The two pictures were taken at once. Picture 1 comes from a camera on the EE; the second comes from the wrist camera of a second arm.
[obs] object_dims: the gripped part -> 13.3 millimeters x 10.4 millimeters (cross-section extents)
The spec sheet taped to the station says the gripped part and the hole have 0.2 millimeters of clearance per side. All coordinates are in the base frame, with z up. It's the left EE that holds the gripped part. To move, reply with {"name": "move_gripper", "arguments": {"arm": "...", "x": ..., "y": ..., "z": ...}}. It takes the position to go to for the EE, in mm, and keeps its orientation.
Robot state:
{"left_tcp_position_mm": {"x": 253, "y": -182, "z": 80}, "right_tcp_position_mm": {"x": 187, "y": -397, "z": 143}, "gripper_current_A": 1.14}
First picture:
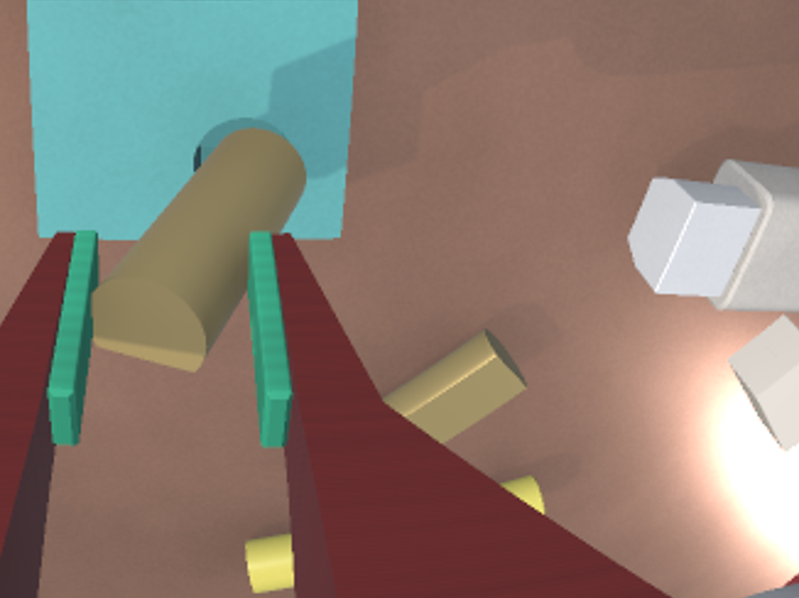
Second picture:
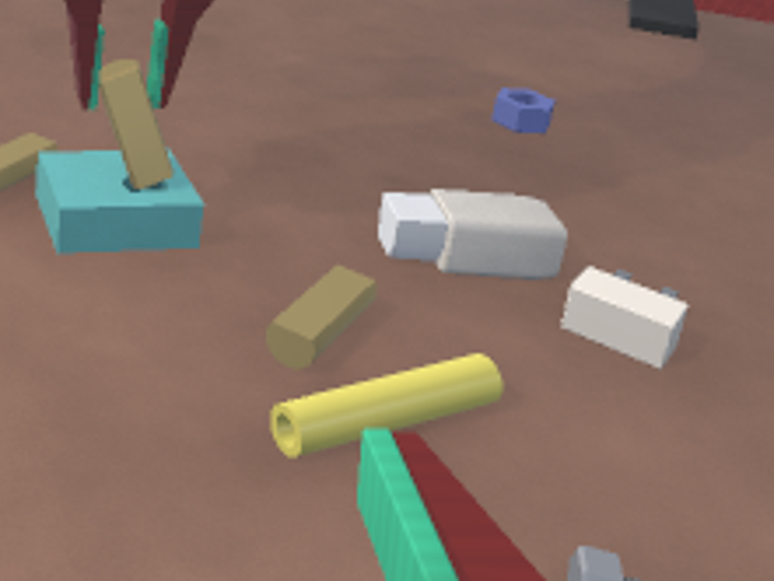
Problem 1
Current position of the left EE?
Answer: {"x": 253, "y": -182, "z": 80}
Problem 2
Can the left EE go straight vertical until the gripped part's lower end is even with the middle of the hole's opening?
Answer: {"name": "move_gripper", "arguments": {"arm": "left", "x": 253, "y": -182, "z": 77}}
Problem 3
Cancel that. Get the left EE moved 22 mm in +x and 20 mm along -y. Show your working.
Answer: Now at {"x": 253, "y": -182, "z": 80}
Move by {"x": 22, "y": -20, "z": 0}
x: 253 + 22 = 275
y: -182 - 20 = -202
z: 80 + 0 = 80
Final answer: {"name": "move_gripper", "arguments": {"arm": "left", "x": 275, "y": -202, "z": 80}}
